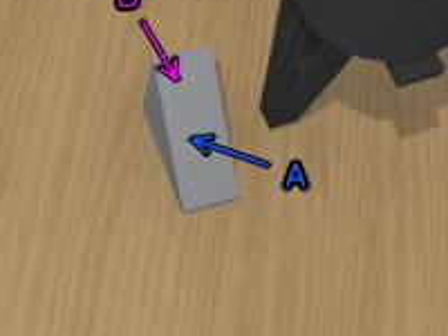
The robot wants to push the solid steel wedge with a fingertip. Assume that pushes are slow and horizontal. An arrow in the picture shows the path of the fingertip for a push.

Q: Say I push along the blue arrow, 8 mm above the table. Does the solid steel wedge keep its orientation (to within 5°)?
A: No
